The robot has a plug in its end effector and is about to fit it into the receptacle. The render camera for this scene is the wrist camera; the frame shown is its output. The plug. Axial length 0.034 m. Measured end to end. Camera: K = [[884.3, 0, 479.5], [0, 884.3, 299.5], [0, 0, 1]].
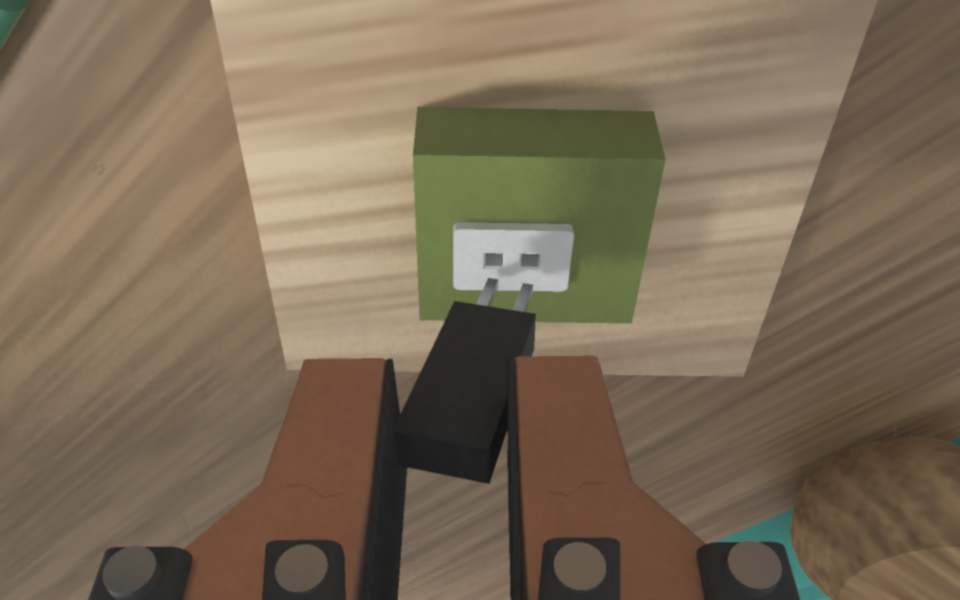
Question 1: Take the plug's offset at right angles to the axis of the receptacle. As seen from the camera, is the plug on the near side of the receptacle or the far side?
far

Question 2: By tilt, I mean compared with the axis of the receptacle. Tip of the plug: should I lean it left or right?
Left.

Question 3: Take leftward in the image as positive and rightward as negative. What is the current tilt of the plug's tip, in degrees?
-14°

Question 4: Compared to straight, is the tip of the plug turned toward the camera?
No

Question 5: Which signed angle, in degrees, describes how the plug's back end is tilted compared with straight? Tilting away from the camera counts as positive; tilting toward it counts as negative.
-9°

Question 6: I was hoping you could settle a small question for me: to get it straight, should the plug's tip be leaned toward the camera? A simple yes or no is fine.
Yes
